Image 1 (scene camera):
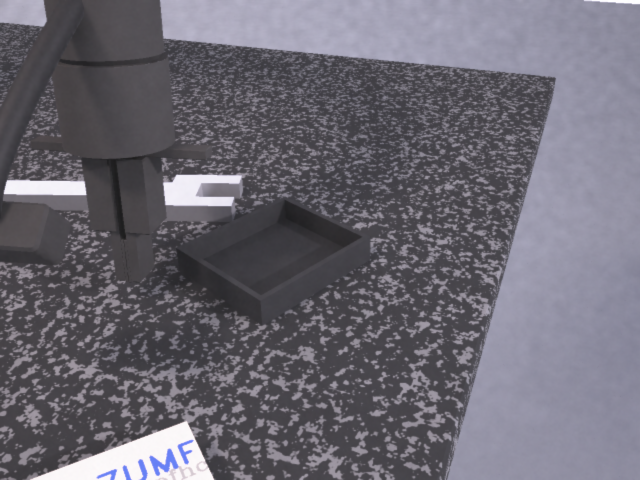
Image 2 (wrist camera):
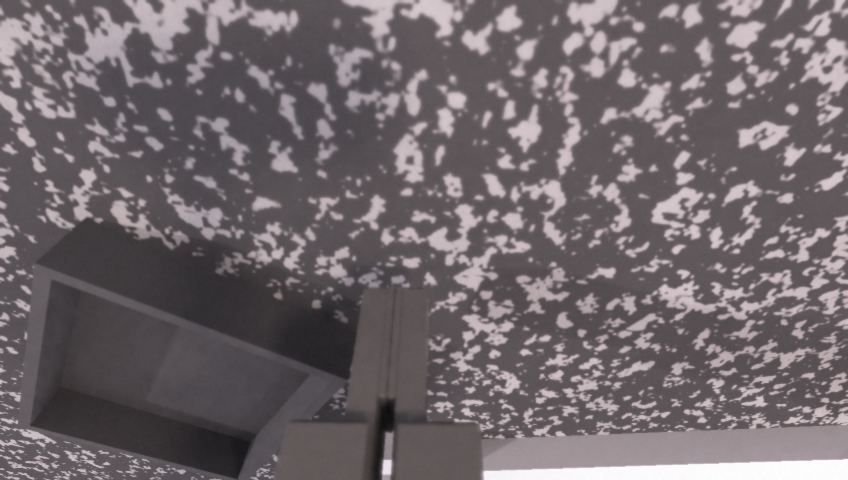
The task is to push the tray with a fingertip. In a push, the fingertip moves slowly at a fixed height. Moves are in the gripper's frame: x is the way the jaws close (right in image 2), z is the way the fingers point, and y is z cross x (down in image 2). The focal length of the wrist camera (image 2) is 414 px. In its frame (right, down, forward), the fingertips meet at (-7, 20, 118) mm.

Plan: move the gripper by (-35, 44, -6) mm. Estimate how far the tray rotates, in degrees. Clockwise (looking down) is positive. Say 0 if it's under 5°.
18

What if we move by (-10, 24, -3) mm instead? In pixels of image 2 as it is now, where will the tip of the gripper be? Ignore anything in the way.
(372, 358)

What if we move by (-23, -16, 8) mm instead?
(312, 251)

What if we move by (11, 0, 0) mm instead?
(437, 309)

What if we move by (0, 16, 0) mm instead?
(401, 339)
